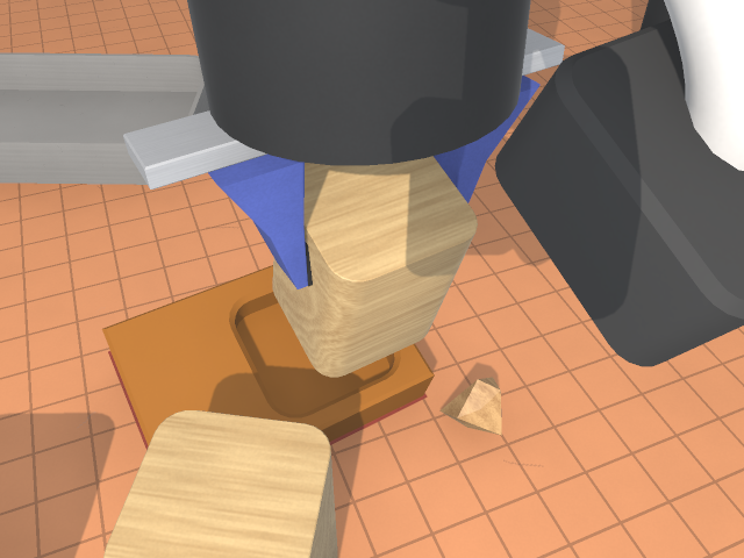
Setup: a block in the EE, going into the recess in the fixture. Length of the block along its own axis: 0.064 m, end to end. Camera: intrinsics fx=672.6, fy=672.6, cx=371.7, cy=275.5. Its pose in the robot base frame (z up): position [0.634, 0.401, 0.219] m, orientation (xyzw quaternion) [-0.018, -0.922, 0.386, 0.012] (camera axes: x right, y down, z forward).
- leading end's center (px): [351, 304]
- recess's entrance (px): [315, 335]
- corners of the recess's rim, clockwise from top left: [226, 307], [342, 262], [404, 364], [283, 421]
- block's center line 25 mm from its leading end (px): [359, 268]
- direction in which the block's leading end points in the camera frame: [-0.14, 0.52, 0.84]
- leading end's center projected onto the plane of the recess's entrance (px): [348, 315]
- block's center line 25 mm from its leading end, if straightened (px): [359, 268]
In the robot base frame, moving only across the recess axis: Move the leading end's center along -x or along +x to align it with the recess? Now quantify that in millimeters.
12.4 mm +x
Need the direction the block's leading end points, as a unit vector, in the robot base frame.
[0.13, -0.24, -0.96]
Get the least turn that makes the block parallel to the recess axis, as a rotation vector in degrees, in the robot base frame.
[0, 0, 0]
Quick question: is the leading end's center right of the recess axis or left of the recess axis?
right
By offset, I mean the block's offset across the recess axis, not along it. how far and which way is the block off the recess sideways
10.6 mm right
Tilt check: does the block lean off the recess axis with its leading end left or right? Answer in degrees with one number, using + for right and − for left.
0
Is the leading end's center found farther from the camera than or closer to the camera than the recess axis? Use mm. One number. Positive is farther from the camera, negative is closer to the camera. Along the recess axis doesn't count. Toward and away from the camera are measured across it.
11.3
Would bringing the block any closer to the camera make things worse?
No
